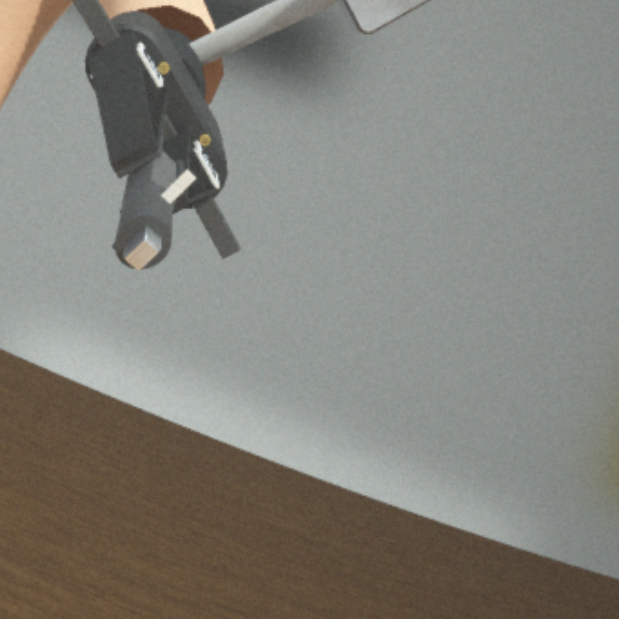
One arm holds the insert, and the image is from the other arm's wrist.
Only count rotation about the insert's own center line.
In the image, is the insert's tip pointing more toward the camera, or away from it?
Toward
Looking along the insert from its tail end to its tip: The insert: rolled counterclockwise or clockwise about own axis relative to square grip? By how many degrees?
17° clockwise
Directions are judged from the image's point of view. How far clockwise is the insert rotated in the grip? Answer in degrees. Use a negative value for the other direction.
-17
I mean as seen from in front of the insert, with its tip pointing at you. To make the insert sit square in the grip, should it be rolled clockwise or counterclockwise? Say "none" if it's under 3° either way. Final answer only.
Clockwise
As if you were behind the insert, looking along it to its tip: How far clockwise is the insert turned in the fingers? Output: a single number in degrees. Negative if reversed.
17
